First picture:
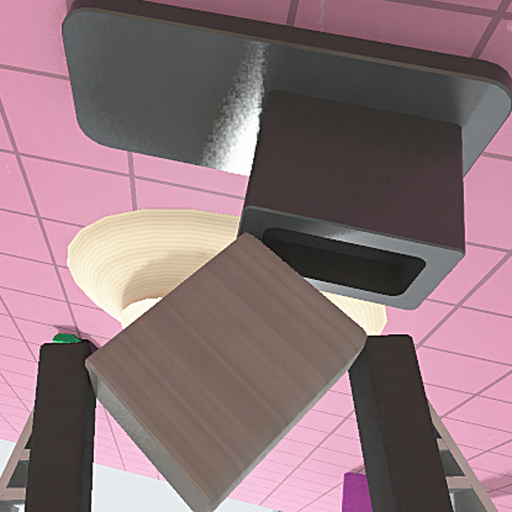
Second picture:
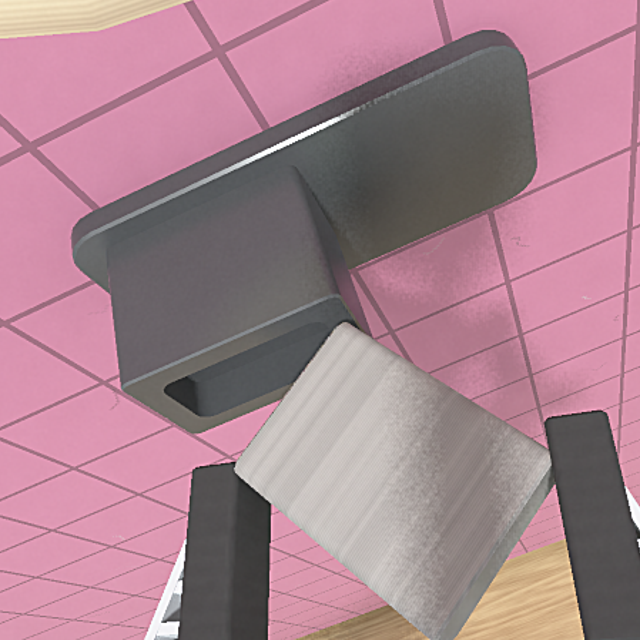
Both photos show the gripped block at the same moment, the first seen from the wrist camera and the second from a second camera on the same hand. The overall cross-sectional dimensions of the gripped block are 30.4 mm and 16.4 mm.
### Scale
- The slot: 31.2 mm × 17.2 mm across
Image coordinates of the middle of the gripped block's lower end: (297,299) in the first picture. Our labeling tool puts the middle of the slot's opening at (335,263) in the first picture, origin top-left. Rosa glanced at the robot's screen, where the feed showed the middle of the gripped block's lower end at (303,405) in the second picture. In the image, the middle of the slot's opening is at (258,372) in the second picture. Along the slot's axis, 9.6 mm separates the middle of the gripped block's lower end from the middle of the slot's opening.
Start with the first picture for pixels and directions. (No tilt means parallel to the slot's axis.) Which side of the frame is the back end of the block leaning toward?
Left

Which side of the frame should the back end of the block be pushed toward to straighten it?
Right

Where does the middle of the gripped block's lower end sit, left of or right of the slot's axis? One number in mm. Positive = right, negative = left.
-6.5

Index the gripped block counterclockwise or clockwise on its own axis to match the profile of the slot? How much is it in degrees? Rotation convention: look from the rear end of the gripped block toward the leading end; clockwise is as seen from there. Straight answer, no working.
Clockwise, 1 degree

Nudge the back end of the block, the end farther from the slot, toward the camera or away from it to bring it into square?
Away from it
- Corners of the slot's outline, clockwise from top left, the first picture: (265,224), (431,259), (399,298), (253,266)
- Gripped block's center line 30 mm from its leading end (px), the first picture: (184,402)
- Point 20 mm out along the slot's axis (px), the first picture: (326,357)
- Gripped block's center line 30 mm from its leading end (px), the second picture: (447,511)
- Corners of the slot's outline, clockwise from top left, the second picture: (157,388), (321,318), (351,358), (204,420)
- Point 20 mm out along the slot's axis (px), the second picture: (283,476)
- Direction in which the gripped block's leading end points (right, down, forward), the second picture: [-0.75, -0.46, 0.48]
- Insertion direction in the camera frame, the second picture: [-0.27, -0.79, 0.55]
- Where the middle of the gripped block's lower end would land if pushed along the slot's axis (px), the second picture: (290,358)
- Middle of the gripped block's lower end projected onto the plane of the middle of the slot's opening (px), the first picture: (303,257)
